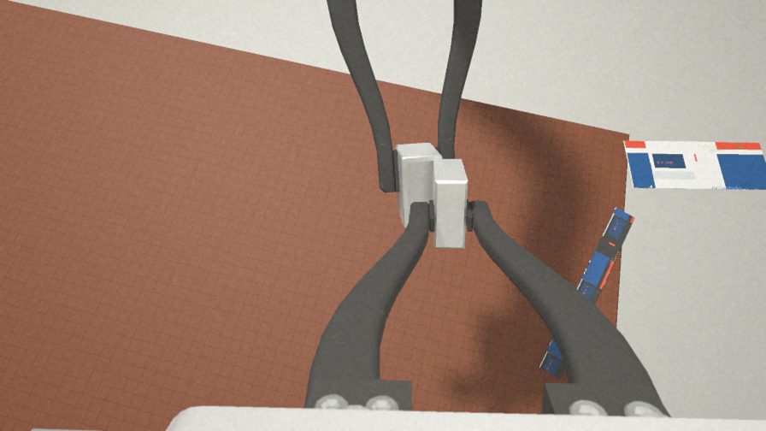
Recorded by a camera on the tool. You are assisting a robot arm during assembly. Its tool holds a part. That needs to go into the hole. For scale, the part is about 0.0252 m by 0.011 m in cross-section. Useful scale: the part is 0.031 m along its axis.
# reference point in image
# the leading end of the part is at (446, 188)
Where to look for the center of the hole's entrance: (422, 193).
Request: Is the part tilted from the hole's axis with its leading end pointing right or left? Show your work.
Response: Leading end at (446, 188)
30 mm back along its center line: (450, 214)
If it were straight, that would be at (465, 214)
The difference has a component of 14.5 px left
At about 2.82 px/mm, that's 14.5 / 2.82 = 5.1 mm
Its back end leans asin(5.1 / 30) = 10° that way, so its leading end points right
So: right

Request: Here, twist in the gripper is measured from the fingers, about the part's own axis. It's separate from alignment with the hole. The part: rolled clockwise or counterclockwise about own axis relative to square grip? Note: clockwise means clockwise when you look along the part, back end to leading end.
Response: clockwise

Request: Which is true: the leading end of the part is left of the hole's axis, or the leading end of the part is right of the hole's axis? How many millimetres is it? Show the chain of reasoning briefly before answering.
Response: Leading end at (446, 188), hole at (422, 193)
Gap along the axis ≈ 0.9 mm
Pushed straight in, it lands at (445, 187)
Its miss has a component of 22.9 px right
Scale that way ≈ 2.4 px/mm
Offset = 22.9 / 2.4 = 9.5 mm
So: 9.5 mm right

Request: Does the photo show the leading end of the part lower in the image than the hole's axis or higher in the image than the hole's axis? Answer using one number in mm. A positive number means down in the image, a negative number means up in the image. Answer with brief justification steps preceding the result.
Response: Leading end at (446, 188), hole at (422, 193)
Gap along the axis ≈ 0.9 mm
Pushed straight in, it lands at (445, 187)
Its miss has a component of 4.5 px up in the image
Scale that way ≈ 2.32 px/mm
Offset = 4.5 / 2.32 = 1.9 mm
So: -1.9

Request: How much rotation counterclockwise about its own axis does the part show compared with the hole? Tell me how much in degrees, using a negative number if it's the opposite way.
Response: -2

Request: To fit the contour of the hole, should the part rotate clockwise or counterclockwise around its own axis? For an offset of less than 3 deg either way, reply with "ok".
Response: ok

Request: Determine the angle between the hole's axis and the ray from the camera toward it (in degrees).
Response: 21

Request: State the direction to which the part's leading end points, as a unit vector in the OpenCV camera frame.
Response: [0.08, -0.36, 0.93]
